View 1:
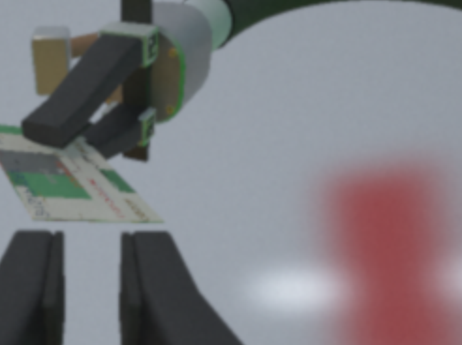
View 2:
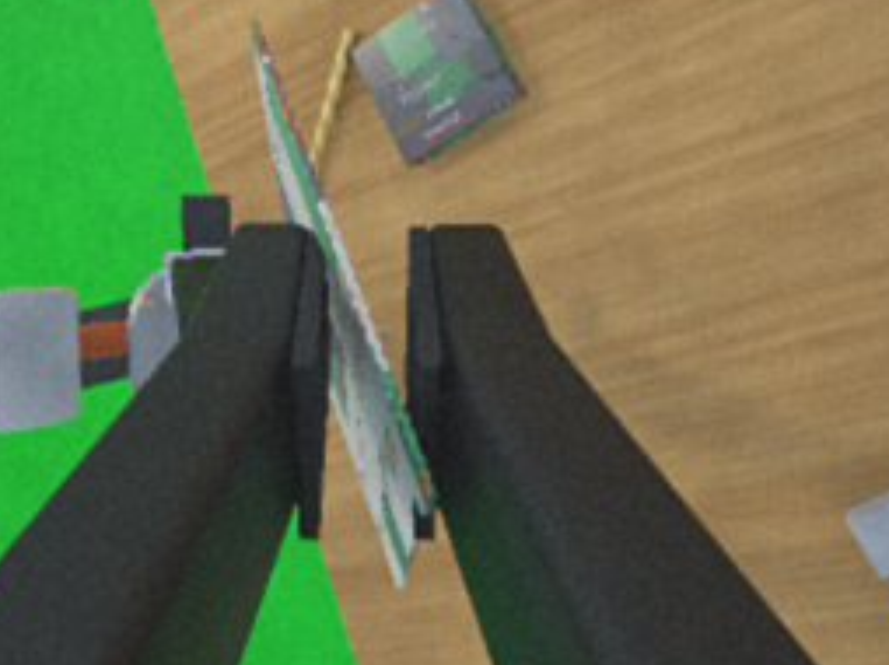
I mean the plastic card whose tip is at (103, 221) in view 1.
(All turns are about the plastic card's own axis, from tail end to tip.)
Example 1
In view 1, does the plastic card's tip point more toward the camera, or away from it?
Toward

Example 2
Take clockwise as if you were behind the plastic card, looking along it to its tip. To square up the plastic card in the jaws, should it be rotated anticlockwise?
No

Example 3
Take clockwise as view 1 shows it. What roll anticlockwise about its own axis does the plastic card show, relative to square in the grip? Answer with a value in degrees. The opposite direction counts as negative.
-20
